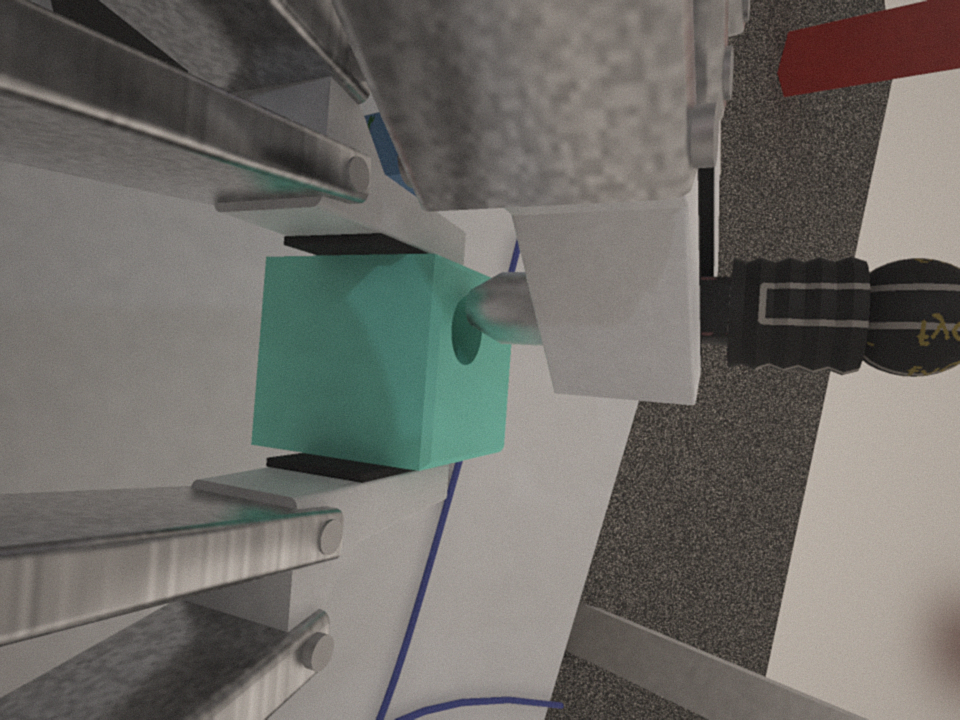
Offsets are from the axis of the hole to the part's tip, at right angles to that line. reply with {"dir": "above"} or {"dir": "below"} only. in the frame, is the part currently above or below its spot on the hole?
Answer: {"dir": "above"}
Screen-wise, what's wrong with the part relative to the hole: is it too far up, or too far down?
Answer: It's too far up on the screen.
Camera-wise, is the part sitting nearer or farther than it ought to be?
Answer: nearer
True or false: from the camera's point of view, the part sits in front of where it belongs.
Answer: True
